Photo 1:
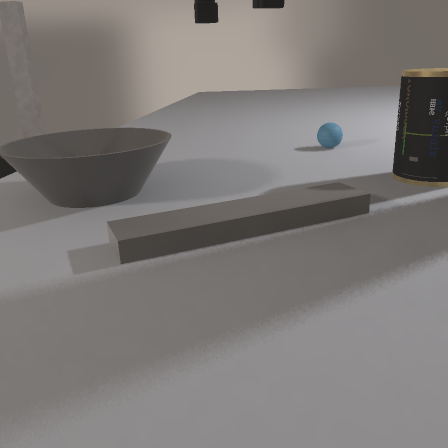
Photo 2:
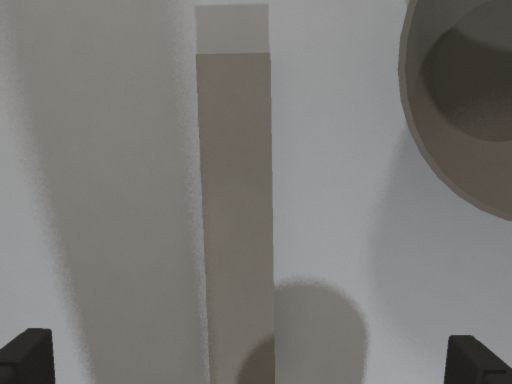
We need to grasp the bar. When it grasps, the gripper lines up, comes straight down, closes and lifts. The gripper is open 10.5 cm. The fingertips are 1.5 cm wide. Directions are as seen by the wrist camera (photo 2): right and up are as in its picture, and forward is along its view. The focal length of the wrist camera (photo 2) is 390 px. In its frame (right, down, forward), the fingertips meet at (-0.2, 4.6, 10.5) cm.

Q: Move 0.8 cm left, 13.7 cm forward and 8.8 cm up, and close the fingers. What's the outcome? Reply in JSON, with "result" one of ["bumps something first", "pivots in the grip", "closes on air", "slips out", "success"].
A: {"result": "success"}
